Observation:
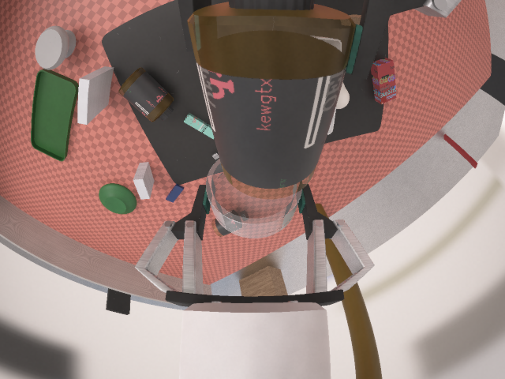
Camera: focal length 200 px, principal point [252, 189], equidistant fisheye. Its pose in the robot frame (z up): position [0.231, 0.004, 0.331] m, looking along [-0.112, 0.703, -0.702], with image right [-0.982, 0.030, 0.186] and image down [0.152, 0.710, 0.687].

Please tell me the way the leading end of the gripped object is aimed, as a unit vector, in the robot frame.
[-0.06, 0.97, -0.24]
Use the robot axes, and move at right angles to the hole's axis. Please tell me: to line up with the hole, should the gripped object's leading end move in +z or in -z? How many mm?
4.5 mm -z
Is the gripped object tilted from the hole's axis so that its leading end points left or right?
right
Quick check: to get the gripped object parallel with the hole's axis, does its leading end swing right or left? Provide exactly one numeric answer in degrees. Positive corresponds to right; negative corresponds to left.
-1.7
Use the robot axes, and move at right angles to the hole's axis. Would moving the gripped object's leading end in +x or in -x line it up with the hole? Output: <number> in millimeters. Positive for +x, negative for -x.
+7.4
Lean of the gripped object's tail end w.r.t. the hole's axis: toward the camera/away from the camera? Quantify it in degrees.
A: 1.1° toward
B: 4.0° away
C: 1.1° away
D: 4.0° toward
D
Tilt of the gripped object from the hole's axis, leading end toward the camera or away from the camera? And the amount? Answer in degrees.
4.0° away
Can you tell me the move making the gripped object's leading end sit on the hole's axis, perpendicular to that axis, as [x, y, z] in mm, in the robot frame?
[7.4, -0.8, -4.5]
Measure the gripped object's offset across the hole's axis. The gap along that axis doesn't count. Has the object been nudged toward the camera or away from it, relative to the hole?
Toward it
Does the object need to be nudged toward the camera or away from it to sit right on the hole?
Away from it
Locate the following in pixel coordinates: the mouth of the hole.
[254, 179]
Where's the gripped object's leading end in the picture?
[268, 159]
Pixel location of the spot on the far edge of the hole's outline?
[256, 149]
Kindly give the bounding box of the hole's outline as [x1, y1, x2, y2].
[211, 149, 296, 218]
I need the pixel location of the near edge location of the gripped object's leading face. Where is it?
[268, 197]
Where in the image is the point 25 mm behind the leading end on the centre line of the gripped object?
[269, 126]
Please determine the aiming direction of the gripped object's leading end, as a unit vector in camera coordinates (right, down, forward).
[0.04, 0.51, 0.86]
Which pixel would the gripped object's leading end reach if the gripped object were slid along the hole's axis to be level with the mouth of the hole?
[266, 183]
